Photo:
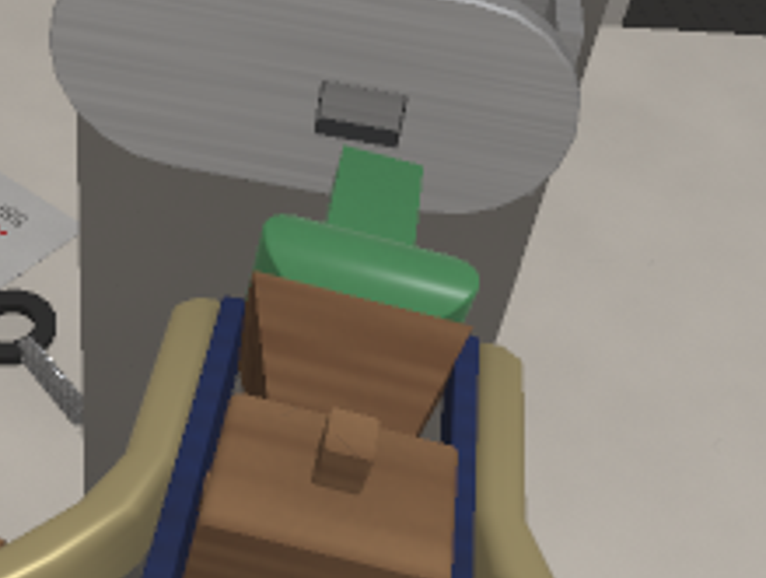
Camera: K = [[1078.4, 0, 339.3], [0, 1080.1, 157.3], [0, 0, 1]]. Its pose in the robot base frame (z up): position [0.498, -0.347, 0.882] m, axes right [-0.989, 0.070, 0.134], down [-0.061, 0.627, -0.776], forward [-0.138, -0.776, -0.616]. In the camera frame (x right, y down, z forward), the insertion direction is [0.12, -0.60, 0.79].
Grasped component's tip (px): (376, 176)
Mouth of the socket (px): (360, 115)
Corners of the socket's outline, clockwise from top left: (322, 81), (406, 96), (396, 147), (315, 132)
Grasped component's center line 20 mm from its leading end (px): (354, 309)
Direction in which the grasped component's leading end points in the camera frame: [0.13, -0.61, 0.78]
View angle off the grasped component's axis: 39 deg
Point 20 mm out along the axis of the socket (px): (339, 228)
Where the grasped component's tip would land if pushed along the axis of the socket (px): (384, 124)
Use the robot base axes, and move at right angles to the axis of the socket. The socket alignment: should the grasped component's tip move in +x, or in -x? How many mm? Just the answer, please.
2.9 mm +x
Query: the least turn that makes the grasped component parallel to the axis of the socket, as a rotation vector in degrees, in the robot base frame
[1, 0, 0]
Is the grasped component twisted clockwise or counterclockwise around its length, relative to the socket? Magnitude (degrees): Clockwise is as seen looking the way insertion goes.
5 deg clockwise
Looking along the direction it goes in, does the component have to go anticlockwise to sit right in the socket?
Yes
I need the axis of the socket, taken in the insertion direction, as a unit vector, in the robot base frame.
[-0.19, -0.98, 0.00]
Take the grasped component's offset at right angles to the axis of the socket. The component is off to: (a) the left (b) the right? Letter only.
b
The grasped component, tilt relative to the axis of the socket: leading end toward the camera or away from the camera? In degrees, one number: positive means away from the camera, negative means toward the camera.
-1
